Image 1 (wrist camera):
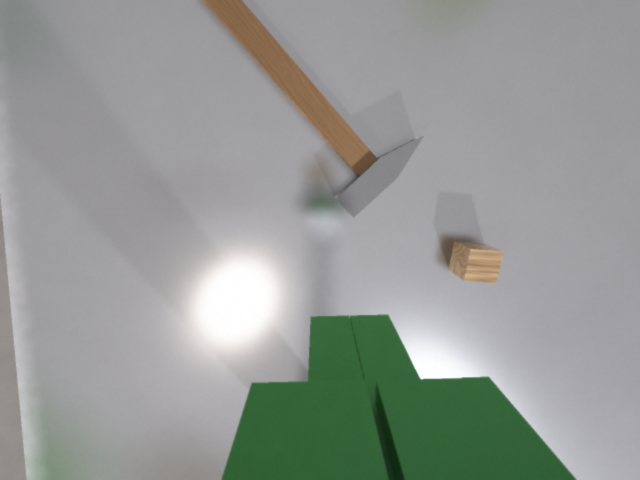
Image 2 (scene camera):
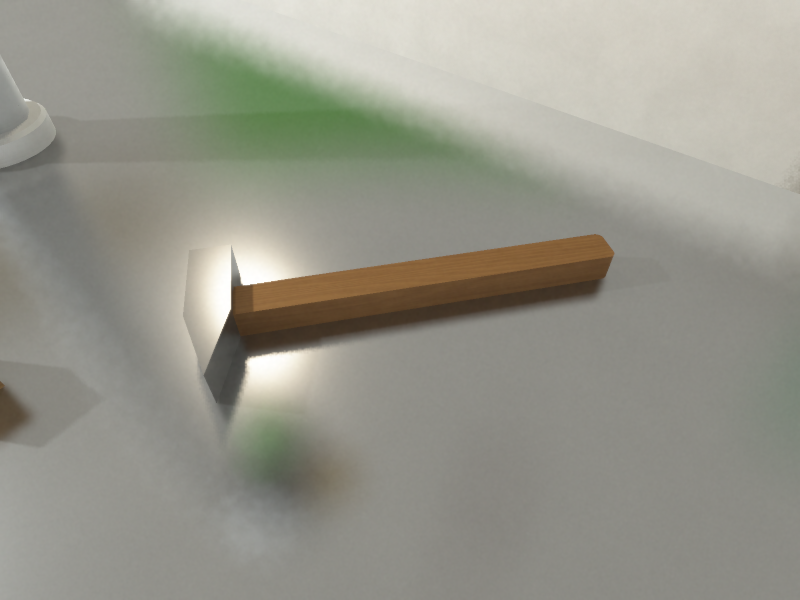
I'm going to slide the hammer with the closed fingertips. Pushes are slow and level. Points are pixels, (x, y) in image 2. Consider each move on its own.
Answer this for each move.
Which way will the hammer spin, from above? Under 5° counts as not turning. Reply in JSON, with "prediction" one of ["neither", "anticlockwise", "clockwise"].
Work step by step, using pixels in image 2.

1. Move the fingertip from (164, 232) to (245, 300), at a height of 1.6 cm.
Center of mass: (244, 303)
The line of the push goes through the center of mass.
That leaves almost no lever to turn it.
Answer: {"prediction": "neither"}

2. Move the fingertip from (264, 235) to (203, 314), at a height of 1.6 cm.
Center of mass: (244, 303)
Looking along the push, its line passes 1.5 cm right of the center of mass.
Pushing on the right turns it counterclockwise.
Answer: {"prediction": "anticlockwise"}

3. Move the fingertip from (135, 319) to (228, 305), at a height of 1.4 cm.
Center of mass: (244, 303)
Looking along the push, its line passes 0.2 cm right of the center of mass.
That leaves almost no lever to turn it.
Answer: {"prediction": "neither"}
